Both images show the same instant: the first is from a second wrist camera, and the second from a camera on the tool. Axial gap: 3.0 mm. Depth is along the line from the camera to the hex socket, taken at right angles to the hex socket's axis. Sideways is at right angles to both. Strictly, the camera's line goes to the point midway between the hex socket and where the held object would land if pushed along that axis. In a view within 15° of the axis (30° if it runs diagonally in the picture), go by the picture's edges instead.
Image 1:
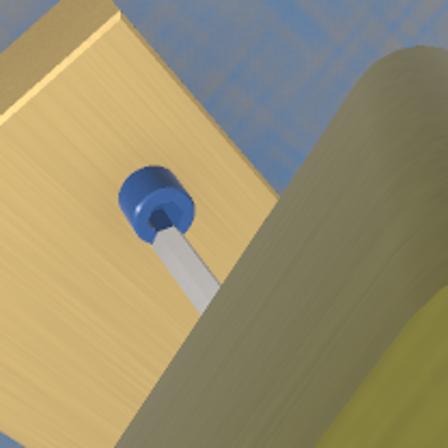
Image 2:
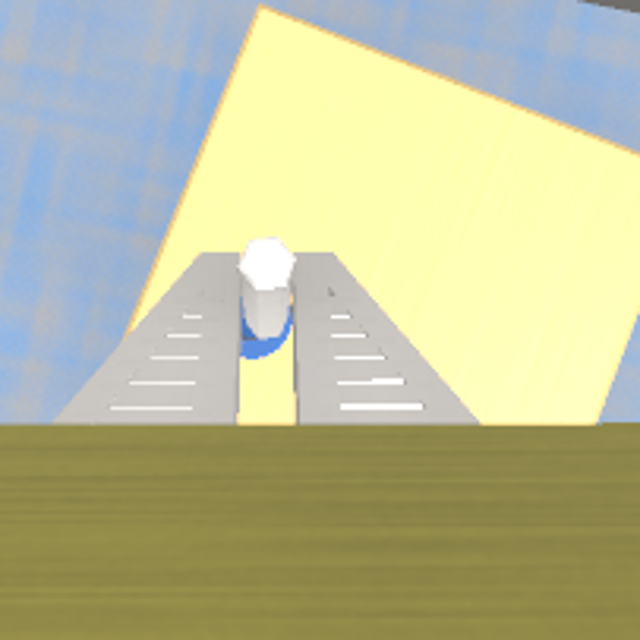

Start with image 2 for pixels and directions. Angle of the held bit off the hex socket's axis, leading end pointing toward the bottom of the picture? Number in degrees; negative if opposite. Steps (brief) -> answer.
Leading end at (266, 319)
50 mm back along its center line: (266, 267)
If it were straight, that would be at (241, 343)
The difference has a component of 75.6 px toward the top of the picture
At about 10.69 px/mm, that's 75.6 / 10.69 = 7.1 mm
Its rear end leans asin(7.1 / 50) = 8° that way, so its leading end points toward the bottom of the picture
=> 8
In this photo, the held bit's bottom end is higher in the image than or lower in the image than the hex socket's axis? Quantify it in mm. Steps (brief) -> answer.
Leading end at (266, 319), hex socket at (252, 319)
Gap along the axis ≈ 3.0 mm
Pushed straight in, it lands at (267, 318)
Its miss has a component of 0.9 px toward the top of the picture
Scale that way ≈ 7.74 px/mm
Offset = 0.9 / 7.74 = 0.1 mm
=> higher, 0.1 mm
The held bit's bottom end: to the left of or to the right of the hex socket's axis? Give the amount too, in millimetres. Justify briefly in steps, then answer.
Leading end at (266, 319), hex socket at (252, 319)
Gap along the axis ≈ 3.0 mm
Pushed straight in, it lands at (267, 318)
Its miss has a component of 15.9 px to the right
Scale that way ≈ 7.68 px/mm
Offset = 15.9 / 7.68 = 2.1 mm
=> right, 2.1 mm
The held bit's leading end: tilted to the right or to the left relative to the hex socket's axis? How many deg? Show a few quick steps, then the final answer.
Leading end at (266, 319)
50 mm back along its center line: (266, 267)
If it were straight, that would be at (241, 343)
The difference has a component of 25.1 px to the right
At about 10.62 px/mm, that's 25.1 / 10.62 = 2.4 mm
Its rear end leans asin(2.4 / 50) = 3° that way, so its leading end points to the left
=> left, 3°
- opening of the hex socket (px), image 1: (165, 217)
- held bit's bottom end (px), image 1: (166, 239)
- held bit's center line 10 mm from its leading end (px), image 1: (195, 278)
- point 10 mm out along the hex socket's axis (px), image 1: (188, 251)
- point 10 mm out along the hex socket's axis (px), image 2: (247, 323)
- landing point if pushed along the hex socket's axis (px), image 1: (159, 229)
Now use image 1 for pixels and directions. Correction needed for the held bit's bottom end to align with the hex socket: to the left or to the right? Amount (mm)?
right, 1.7 mm
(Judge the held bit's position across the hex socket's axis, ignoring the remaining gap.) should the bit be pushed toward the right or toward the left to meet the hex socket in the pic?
toward the right
